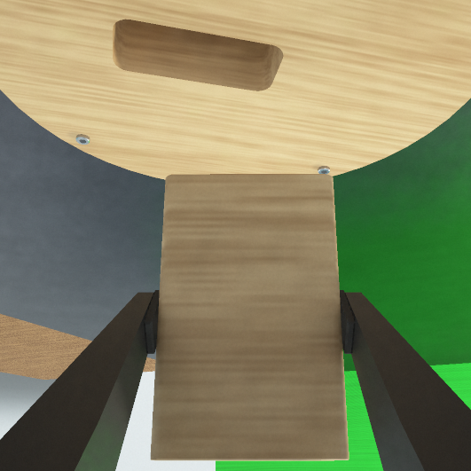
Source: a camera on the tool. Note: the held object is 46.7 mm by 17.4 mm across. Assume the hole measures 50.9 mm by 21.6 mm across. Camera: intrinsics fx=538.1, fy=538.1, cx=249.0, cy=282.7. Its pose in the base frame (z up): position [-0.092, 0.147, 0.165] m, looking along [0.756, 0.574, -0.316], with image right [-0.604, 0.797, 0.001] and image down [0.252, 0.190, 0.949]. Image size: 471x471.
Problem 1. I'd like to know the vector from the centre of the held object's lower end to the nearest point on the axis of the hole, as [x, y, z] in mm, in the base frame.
[6.5, -15.0, 0.0]
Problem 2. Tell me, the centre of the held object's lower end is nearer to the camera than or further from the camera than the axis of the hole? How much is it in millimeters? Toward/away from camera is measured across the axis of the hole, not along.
further, 3.0 mm
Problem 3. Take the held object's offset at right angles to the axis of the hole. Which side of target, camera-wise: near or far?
Far.
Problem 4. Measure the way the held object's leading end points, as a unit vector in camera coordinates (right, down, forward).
[0.00, -0.95, 0.32]
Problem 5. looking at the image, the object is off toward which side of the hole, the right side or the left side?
the right side
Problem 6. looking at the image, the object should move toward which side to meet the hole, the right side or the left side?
the left side
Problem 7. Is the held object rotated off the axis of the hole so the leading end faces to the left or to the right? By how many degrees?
0 degrees
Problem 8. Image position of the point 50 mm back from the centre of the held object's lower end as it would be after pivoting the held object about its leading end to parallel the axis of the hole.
(249, 360)
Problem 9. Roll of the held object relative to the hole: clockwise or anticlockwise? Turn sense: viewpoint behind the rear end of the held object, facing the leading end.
anticlockwise
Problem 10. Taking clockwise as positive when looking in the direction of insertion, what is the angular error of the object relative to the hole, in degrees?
-14°
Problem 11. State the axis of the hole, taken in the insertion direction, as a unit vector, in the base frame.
[0.00, 0.00, -1.00]
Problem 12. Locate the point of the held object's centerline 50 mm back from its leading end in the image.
(249, 360)
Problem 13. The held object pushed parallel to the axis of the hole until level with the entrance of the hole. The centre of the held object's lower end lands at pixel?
(249, 67)
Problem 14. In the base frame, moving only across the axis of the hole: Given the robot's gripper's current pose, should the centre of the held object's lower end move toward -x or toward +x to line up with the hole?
+x
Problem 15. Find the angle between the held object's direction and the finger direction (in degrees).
46 degrees
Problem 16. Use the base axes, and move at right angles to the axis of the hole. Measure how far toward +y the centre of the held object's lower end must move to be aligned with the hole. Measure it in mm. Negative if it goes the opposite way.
-15.0
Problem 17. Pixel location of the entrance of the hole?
(197, 58)
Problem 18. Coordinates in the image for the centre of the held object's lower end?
(249, 188)
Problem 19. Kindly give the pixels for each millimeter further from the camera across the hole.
2.3
